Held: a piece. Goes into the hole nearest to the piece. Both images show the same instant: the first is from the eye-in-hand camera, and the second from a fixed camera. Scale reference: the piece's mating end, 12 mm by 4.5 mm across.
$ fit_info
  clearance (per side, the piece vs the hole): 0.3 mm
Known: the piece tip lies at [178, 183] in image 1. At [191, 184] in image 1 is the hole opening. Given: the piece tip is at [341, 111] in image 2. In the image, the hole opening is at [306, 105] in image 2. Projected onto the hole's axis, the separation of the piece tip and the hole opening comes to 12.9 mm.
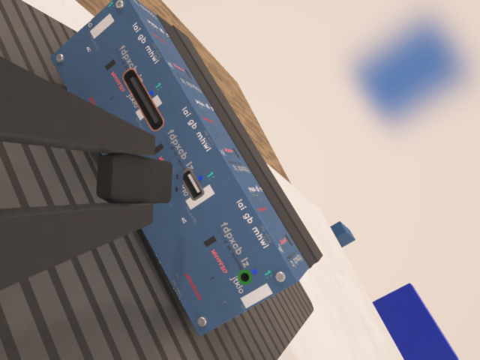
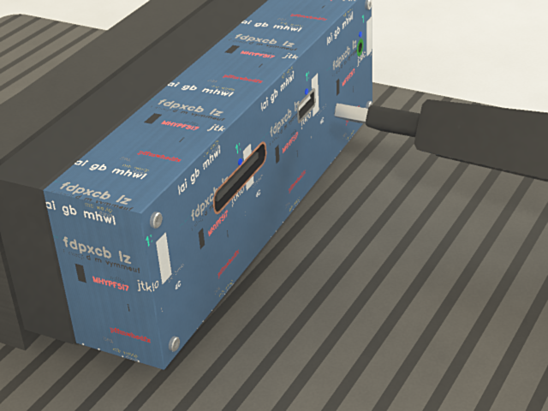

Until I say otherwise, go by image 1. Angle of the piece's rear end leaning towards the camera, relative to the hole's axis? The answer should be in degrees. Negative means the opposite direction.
0

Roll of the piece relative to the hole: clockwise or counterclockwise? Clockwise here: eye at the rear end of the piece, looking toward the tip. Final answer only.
clockwise

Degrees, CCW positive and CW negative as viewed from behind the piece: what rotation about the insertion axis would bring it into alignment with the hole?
34°
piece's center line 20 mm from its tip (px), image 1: [154, 181]
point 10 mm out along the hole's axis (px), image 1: [181, 184]
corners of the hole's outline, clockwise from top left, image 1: [180, 175], [189, 169], [202, 192], [193, 198]
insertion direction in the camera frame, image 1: [0.31, 0.01, 0.95]
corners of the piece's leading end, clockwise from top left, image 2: [336, 102], [349, 107], [346, 120], [333, 116]
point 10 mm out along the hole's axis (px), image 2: [333, 110]
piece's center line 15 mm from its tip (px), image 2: [383, 119]
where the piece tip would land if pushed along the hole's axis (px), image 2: [306, 105]
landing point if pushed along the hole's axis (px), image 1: [191, 183]

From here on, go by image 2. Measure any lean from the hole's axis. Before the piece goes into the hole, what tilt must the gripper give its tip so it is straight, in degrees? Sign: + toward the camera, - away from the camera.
+2°

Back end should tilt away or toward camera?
away
